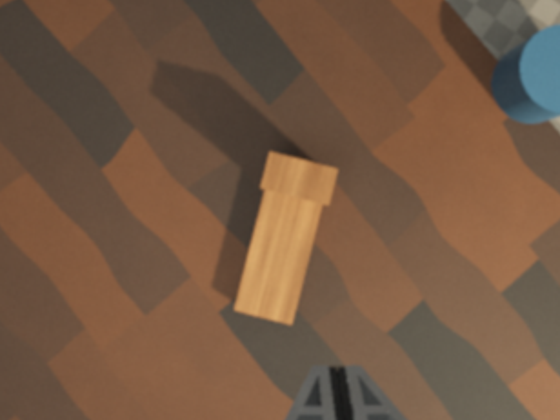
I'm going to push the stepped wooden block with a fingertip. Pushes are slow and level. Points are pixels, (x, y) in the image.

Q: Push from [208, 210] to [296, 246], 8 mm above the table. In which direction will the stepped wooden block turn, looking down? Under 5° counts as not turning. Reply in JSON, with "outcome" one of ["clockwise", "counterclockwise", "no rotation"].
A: {"outcome": "counterclockwise"}
